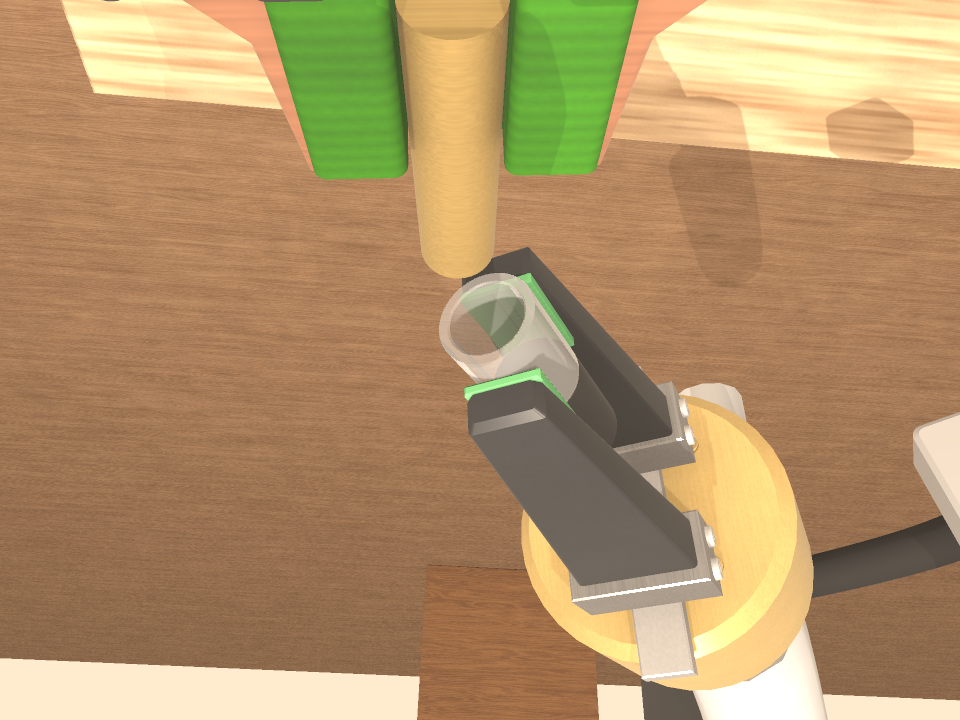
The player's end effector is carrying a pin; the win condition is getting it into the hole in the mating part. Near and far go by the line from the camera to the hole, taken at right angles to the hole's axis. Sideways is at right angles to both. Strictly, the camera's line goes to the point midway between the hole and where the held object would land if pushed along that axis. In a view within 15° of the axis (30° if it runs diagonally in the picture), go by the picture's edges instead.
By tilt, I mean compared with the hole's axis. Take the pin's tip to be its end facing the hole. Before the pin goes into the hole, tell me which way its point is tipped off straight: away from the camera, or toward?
Away
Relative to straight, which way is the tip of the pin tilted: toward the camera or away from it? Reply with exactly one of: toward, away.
away
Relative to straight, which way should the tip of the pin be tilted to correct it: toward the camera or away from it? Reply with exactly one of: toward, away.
toward
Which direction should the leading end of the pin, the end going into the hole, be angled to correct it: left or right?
right
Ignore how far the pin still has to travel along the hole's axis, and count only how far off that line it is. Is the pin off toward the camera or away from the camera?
away from the camera
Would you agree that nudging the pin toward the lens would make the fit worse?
No
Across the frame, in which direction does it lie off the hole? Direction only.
right
